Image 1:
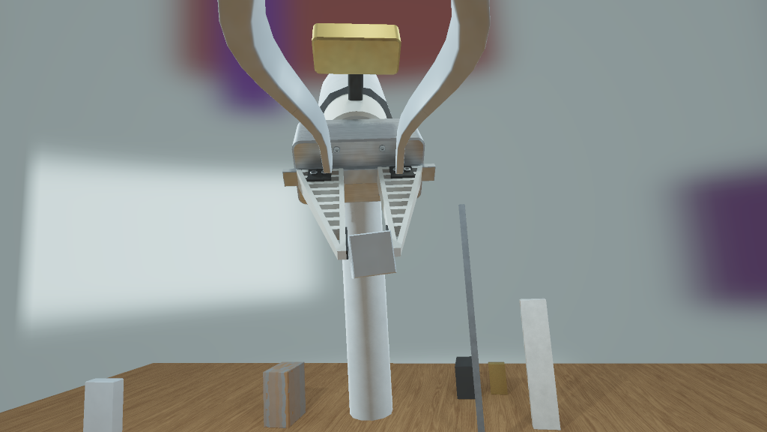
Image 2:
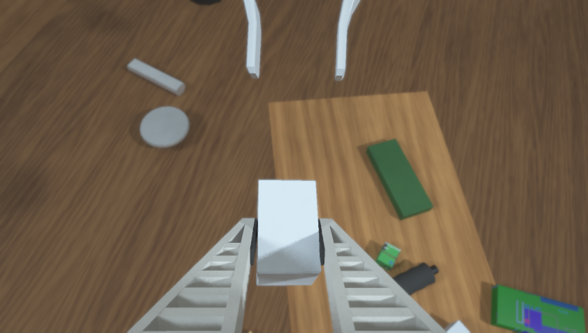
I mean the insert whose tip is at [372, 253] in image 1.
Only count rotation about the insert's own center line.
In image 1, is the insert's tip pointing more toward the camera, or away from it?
toward

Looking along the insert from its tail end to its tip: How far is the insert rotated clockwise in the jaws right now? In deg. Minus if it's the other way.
4
